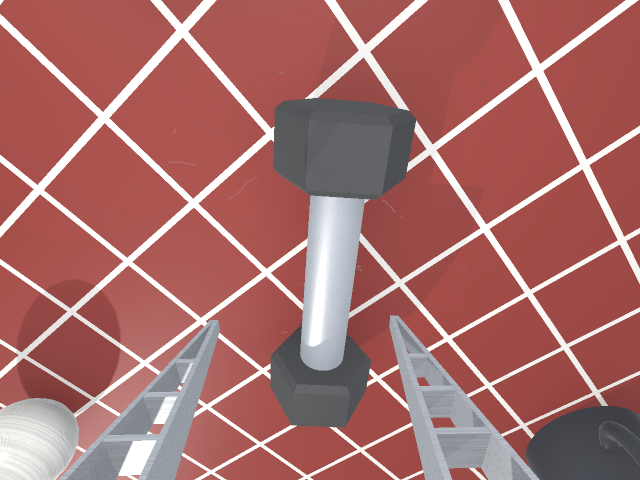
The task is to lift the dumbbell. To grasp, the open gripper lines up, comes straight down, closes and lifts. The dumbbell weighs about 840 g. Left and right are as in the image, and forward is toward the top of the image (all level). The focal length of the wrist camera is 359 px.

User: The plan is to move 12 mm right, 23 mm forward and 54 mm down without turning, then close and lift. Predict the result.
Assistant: It swings in the fingers, since they grip too far from its center of mass.

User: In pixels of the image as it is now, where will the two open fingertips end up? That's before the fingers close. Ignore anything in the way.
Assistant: [268, 207] and [399, 204]

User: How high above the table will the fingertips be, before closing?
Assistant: 19 mm

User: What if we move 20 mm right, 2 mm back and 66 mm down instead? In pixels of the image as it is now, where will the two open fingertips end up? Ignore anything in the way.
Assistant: [288, 244] and [405, 241]

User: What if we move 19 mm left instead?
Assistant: [165, 325] and [336, 321]
